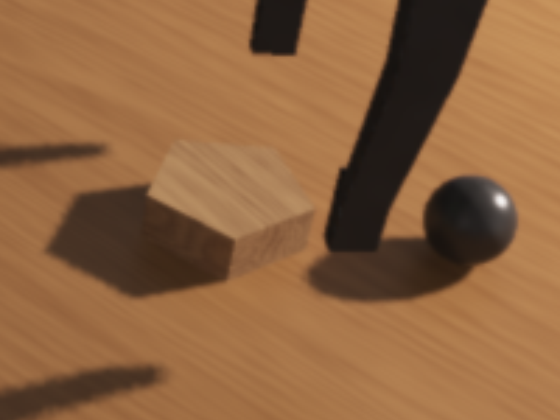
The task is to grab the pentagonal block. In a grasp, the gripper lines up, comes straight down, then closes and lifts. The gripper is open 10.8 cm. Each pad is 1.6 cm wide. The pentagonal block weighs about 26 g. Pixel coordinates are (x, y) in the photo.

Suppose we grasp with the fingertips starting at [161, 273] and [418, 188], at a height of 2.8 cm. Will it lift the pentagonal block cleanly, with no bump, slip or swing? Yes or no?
No
